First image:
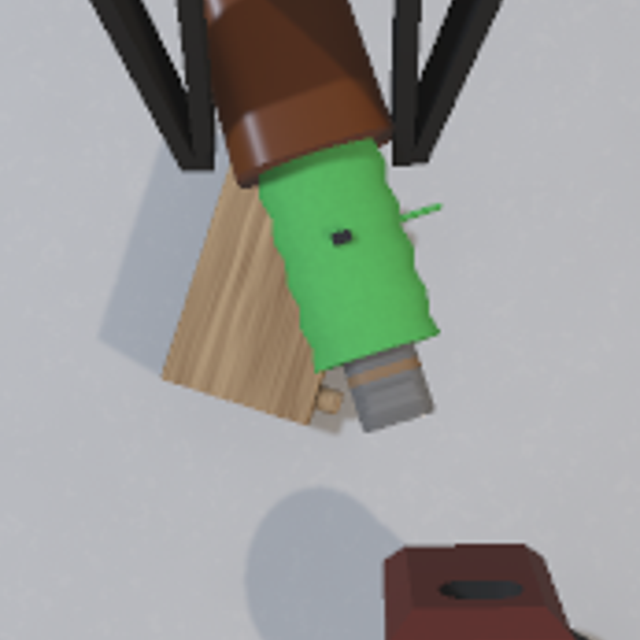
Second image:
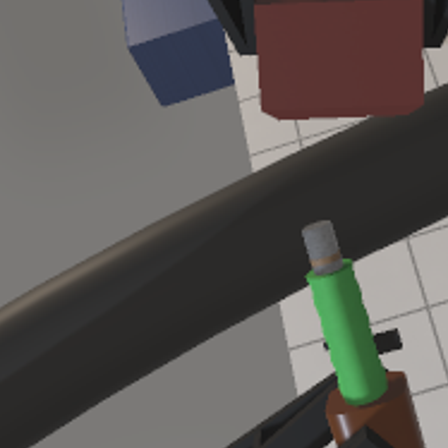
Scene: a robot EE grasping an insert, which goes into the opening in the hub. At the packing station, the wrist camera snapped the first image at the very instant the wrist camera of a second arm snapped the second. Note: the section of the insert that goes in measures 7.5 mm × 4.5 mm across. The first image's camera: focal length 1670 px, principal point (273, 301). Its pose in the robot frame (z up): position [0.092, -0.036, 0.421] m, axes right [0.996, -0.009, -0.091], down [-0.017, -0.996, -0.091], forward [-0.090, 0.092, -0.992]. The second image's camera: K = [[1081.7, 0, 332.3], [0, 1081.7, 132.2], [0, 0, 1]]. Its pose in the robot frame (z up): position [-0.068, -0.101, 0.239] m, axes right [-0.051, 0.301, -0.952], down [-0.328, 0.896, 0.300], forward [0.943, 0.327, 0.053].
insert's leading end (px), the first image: (400, 423)
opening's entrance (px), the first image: (480, 589)
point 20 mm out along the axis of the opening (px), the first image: (478, 396)
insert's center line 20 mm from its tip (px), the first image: (339, 232)
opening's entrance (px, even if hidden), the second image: (313, 104)
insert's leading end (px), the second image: (316, 225)
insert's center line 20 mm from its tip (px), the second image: (352, 345)
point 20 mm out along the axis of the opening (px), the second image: (319, 219)
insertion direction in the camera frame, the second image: [-0.04, -0.94, -0.33]
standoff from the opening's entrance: 17.5 mm
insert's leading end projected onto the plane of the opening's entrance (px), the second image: (310, 120)
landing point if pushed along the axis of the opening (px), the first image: (403, 592)
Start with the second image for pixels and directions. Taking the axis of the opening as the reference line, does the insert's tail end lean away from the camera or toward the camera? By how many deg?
17° toward
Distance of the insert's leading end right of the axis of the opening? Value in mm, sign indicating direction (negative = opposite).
-0.6
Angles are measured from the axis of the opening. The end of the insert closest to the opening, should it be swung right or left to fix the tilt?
It should be swung right.
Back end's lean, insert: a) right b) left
a
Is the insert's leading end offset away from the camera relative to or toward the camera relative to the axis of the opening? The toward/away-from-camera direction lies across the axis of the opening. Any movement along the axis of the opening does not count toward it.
toward
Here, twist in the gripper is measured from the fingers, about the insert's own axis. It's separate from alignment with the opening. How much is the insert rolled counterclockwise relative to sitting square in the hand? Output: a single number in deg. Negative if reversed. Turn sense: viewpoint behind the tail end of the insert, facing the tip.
-2
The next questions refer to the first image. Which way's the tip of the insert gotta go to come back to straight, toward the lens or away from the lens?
Away
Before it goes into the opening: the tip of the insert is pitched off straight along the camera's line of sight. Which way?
Toward the lens
